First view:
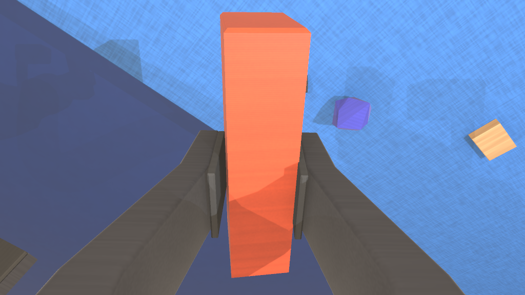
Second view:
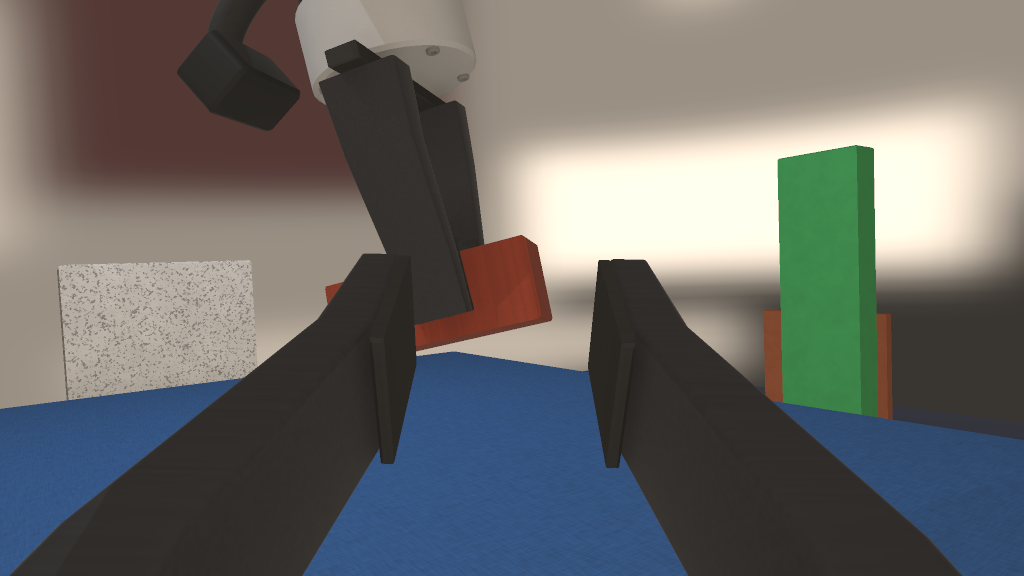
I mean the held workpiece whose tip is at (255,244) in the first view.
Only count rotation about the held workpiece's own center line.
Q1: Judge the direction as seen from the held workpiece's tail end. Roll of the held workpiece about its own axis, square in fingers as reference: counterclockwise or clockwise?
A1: Counterclockwise

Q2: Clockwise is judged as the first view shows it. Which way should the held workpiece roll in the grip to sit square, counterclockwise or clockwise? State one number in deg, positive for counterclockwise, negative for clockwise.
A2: -8
